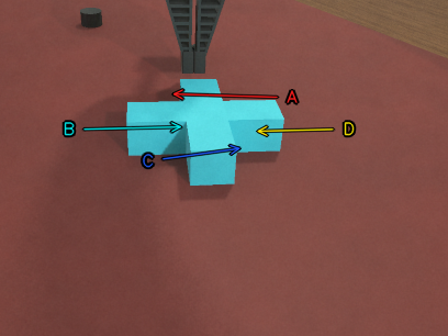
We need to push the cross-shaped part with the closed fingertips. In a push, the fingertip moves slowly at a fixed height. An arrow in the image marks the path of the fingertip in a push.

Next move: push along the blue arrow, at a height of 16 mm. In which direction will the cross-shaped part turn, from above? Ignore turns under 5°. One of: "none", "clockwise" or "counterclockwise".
counterclockwise
